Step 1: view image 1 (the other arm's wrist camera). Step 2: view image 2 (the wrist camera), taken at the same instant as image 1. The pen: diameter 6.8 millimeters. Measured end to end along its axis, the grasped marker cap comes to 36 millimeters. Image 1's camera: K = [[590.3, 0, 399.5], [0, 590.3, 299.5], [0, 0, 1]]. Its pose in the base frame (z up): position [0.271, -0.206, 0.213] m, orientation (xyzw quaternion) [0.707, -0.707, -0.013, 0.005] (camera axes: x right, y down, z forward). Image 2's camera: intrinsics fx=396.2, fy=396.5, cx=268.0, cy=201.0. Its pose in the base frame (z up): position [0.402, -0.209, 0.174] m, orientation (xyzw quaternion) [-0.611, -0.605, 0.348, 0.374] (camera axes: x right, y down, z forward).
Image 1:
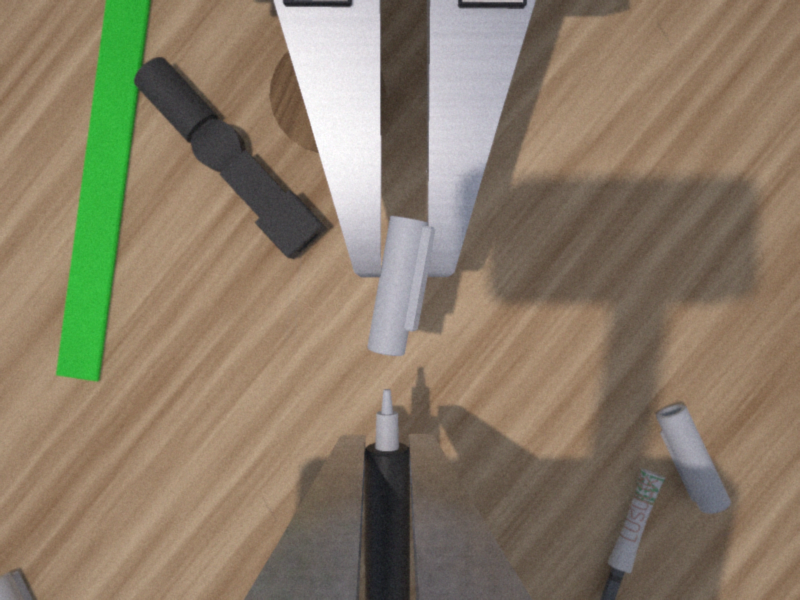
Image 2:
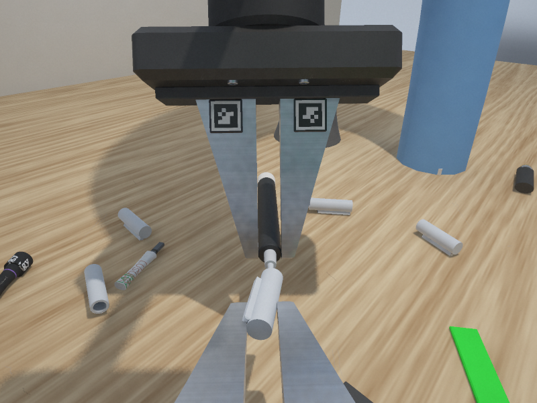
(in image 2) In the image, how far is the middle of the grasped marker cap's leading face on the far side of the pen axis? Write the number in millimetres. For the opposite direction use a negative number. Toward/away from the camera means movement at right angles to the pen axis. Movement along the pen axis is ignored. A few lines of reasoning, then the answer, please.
Image 2: leading end at [272, 276], pen at [270, 273]
Image 1: leading end at [385, 351], pen at [387, 389]
Let g be the gap along the axis, d the offset away from image 2's camera, and s the offset to the right in image 2
s ≈ 0.6 mm
In image 2 it looks 1.8 mm out along the axis: 0.61 g + 0.79 d = 1.8
In image 1 it looks 10.4 mm out along the axis: 0.98 g + 0.2 d - 0.01 s = 10.4
Solving: g = 12.1 mm, d = -7.0 mm
Final answer: -7.0

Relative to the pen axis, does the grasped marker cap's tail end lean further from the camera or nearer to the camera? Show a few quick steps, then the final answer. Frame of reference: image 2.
If it were straight, the grasped marker cap would be seen about 38° from end-on
It's seen about 35° from end-on
Its tail end leans 38 - 35 = 3° nearer to the camera, so its leading end points further from the camera
Final answer: nearer

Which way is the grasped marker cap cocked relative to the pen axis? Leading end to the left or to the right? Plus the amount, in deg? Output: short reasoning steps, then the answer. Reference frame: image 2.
Leading end at [272, 276]
30 mm back along its center line: [261, 318]
If it were straight, that would be at [274, 322]
The difference has a component of 12.8 px to the left
At about 2.44 px/mm, that's 12.8 / 2.44 = 5.2 mm
Its tail end leans asin(5.2 / 30) = 10° that way, so its leading end points to the right
Final answer: 10 degrees right

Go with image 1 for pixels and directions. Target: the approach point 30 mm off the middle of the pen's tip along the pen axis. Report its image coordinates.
[386, 285]

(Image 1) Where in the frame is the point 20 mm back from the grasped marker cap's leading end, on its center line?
[398, 279]

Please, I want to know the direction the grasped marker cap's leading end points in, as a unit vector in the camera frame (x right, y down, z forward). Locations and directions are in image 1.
[-0.18, 0.98, 0.10]

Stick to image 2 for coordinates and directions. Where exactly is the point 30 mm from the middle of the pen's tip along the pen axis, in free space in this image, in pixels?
[272, 314]

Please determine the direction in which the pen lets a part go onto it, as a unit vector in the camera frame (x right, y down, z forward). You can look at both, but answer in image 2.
[-0.03, -0.45, 0.89]

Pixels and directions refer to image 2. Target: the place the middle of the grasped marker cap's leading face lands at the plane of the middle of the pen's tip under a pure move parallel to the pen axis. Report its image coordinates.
[271, 261]

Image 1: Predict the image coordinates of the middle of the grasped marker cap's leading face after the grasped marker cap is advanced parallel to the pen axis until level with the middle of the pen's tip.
[386, 394]

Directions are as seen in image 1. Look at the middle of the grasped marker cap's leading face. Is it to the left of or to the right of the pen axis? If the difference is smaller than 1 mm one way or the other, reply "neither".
neither
